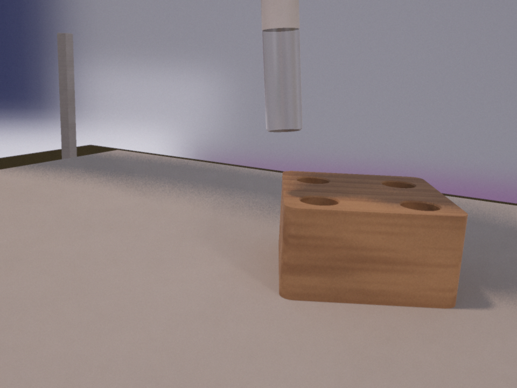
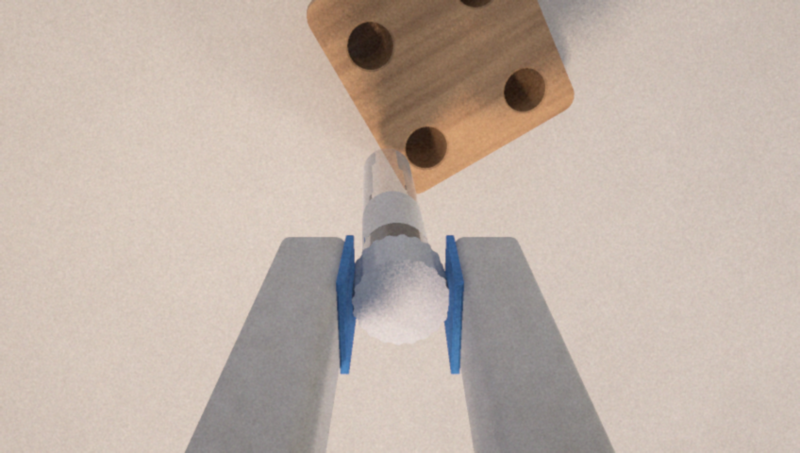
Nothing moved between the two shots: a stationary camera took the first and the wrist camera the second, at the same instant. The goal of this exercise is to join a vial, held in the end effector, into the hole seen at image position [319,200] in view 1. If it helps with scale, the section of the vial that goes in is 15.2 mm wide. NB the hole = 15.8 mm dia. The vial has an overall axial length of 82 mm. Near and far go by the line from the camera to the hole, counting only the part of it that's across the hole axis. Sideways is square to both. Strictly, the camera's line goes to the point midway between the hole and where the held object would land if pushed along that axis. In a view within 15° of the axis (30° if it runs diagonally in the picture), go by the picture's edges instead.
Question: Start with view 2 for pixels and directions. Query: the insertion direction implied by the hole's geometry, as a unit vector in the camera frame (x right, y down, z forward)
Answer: [-0.15, -0.38, 0.91]
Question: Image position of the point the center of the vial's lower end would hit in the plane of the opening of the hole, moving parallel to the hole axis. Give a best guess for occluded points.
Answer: [377, 149]
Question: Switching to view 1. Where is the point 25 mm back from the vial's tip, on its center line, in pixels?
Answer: [282, 69]
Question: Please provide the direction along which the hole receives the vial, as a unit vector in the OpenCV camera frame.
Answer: [-0.04, 0.97, 0.23]
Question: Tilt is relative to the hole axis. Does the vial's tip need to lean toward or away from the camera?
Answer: It needs to lean away from the camera.
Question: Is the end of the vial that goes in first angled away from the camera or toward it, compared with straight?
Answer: toward
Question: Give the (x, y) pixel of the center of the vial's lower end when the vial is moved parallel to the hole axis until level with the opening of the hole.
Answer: [280, 193]
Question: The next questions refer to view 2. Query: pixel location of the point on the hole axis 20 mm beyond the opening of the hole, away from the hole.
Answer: [437, 163]
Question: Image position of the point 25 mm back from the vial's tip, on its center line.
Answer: [389, 197]
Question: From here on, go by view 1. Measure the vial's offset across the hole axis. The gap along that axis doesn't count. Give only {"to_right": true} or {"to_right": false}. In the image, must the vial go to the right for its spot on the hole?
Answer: {"to_right": true}
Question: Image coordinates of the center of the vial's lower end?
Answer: [284, 130]
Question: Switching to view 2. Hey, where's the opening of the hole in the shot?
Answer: [426, 148]
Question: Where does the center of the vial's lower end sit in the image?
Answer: [386, 170]
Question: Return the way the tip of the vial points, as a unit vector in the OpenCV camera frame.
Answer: [-0.06, -0.40, 0.92]
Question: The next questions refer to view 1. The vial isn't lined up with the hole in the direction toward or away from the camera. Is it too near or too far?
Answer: Too far
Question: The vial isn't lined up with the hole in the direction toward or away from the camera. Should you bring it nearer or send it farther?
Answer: Nearer
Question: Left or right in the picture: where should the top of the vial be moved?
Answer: Right
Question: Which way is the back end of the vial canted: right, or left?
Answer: It's canted left.
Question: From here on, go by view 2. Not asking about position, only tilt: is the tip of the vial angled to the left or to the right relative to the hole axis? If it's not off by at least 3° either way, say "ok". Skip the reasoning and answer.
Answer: Right
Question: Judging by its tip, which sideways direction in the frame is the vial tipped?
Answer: Right
